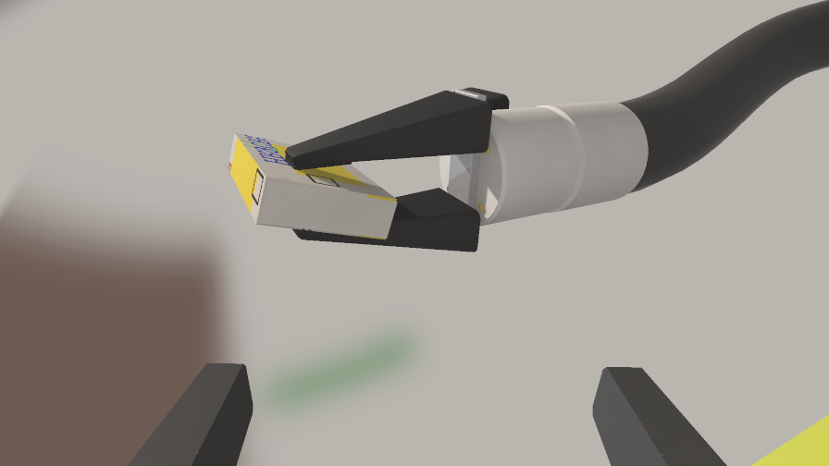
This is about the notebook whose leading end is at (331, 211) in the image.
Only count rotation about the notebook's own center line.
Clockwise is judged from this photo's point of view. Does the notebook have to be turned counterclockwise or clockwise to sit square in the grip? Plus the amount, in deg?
17 deg counterclockwise

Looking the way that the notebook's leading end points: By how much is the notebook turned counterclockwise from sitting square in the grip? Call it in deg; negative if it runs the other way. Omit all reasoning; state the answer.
17

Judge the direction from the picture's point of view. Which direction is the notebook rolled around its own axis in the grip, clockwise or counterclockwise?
Clockwise

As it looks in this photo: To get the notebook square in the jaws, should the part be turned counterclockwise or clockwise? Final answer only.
Counterclockwise
